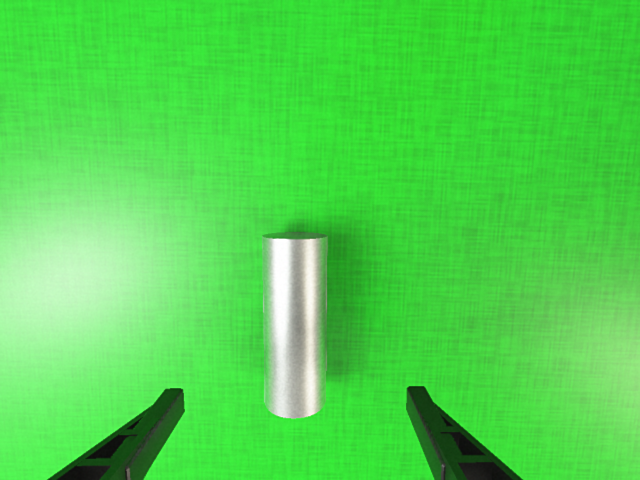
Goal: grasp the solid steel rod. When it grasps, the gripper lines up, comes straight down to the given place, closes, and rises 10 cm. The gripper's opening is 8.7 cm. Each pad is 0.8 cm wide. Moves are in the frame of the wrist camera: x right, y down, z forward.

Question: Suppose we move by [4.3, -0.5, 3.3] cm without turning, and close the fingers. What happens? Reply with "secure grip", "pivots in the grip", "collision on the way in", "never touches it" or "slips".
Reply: collision on the way in

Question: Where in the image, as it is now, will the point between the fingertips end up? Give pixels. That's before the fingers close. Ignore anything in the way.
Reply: [388, 359]
